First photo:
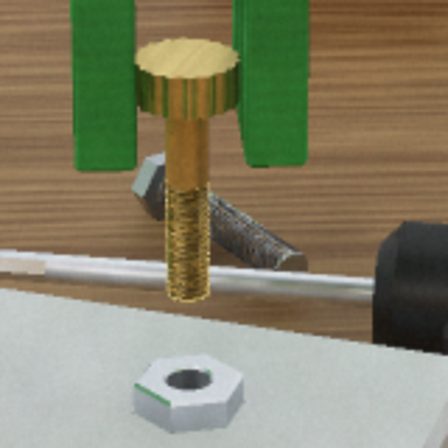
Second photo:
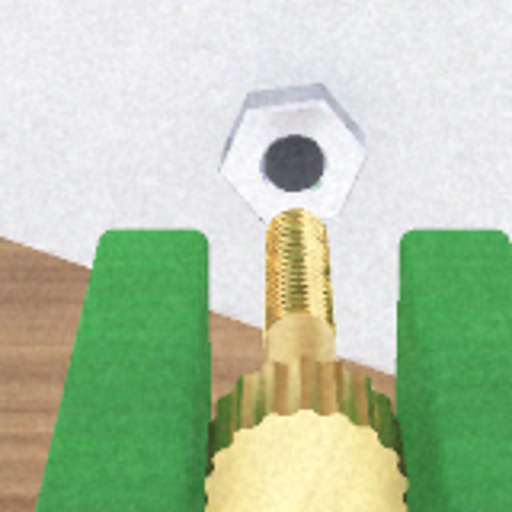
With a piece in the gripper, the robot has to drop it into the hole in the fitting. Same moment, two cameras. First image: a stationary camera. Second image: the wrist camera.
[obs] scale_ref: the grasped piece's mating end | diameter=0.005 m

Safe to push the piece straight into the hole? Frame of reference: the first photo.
Yes. It's lined up and straight, so push it straight in.
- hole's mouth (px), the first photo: [188, 377]
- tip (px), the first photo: [188, 293]
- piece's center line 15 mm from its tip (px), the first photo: [187, 174]
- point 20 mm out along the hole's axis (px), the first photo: [187, 222]
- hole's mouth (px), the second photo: [294, 166]
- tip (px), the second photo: [296, 234]
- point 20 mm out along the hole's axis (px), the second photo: [299, 298]
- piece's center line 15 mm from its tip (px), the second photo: [300, 350]
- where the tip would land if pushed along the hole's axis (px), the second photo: [294, 167]
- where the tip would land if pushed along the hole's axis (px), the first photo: [188, 378]
